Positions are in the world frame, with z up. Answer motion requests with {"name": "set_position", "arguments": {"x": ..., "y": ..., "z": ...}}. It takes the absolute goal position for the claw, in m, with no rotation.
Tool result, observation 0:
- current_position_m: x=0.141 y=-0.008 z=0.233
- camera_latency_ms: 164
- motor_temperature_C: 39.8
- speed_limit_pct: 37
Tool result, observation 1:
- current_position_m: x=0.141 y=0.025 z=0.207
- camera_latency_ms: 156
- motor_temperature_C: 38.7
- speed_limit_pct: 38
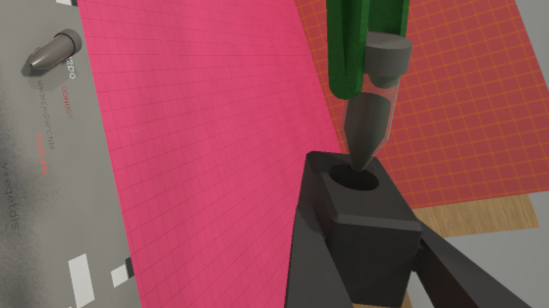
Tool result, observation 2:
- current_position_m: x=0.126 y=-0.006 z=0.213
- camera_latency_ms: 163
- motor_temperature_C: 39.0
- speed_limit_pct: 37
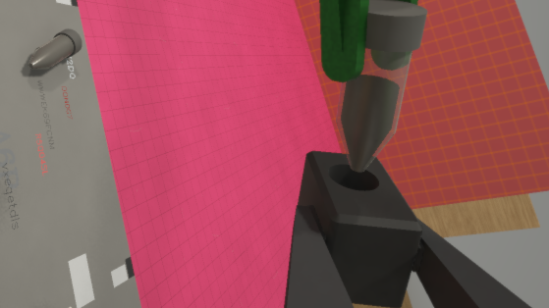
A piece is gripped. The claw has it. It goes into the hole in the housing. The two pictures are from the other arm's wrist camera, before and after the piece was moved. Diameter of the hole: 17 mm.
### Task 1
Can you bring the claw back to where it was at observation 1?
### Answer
{"name": "set_position", "arguments": {"x": 0.141, "y": 0.025, "z": 0.207}}
